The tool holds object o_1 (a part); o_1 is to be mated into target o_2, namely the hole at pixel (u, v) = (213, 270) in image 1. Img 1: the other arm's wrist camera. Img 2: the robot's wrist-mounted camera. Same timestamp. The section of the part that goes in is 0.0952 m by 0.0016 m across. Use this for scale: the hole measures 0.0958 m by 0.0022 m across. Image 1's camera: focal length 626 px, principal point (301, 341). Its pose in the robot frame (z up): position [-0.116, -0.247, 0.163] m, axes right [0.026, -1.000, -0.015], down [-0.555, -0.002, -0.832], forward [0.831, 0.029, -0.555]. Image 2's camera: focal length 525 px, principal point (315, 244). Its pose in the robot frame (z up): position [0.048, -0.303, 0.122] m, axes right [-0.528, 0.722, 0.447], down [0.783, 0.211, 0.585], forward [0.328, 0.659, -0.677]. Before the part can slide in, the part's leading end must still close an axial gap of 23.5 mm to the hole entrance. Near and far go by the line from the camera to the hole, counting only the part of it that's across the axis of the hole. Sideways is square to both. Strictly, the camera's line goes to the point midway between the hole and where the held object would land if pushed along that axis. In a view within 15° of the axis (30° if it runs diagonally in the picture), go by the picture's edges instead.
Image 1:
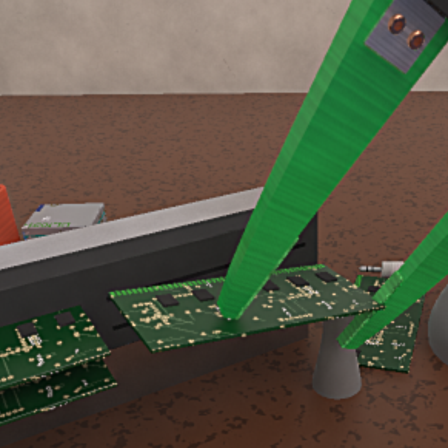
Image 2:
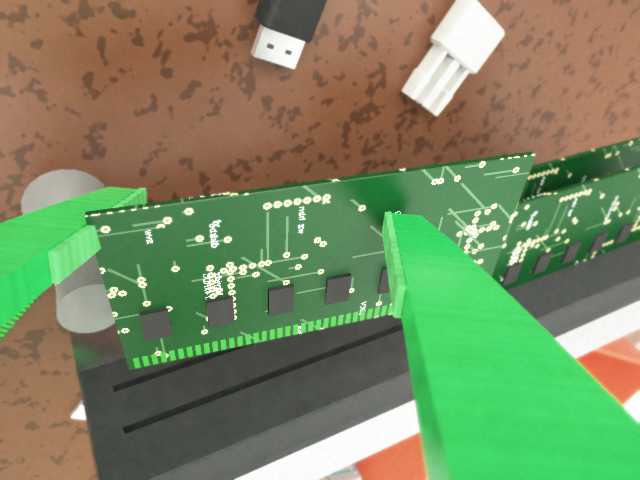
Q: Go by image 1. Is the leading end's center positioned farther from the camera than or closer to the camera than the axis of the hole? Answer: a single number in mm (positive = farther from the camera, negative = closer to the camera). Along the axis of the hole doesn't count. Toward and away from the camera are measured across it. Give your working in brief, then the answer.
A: Image 1: leading end at (225, 278), hole at (213, 270)
Image 2: leading end at (322, 326), hole at (292, 367)
Let g be the gap along the axis, d the offset away from image 1's camera, and s the offset downward in image 1
s ≈ -0.9 mm
In image 1 it looks 5.9 mm out along the axis: 0.57 g + 0.82 d = 5.9
In image 2 it looks 7.6 mm across the axis (right is positive): -0.89 d + 0.45 s = 7.6
Solving: g = 23.3 mm, d = -9.0 mm
So: -9.0
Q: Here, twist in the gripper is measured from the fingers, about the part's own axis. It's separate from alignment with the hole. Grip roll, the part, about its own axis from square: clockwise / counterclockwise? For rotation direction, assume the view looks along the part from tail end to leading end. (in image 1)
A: counterclockwise
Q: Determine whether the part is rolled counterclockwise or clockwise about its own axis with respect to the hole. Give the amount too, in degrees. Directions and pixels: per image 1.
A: clockwise, 9°
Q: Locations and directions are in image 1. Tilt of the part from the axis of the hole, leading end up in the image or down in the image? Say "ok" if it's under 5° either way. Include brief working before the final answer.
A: Leading end at (225, 278)
30 mm back along its center line: (261, 309)
If it were straight, that would be at (261, 310)
The difference has a component of 0.5 px up in the image
At about 2.7 px/mm, that's 0.5 / 2.7 = 0.2 mm
Its tail end leans asin(0.2 / 30) = 0° that way
So: ok
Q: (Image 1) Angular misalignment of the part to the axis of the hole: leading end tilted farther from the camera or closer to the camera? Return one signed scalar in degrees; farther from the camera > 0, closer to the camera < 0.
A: 0
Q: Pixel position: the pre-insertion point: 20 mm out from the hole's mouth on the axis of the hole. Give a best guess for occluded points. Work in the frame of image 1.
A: (233, 288)
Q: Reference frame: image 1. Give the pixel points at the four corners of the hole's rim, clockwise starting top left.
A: (110, 296), (301, 243), (301, 247), (111, 300)
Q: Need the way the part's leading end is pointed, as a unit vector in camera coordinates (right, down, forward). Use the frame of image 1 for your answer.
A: [-0.53, -0.46, 0.72]
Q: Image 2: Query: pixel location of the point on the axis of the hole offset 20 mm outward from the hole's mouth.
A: (293, 321)
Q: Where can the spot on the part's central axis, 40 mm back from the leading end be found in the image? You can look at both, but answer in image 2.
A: (334, 198)
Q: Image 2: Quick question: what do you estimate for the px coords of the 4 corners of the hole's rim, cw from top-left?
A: (130, 424), (419, 317), (423, 321), (131, 431)
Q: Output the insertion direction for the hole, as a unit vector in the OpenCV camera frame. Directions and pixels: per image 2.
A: [-0.04, 0.77, 0.64]
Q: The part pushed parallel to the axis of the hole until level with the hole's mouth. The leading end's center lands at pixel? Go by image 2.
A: (318, 382)
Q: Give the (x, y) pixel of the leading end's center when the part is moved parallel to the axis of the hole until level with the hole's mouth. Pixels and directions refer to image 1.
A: (201, 256)
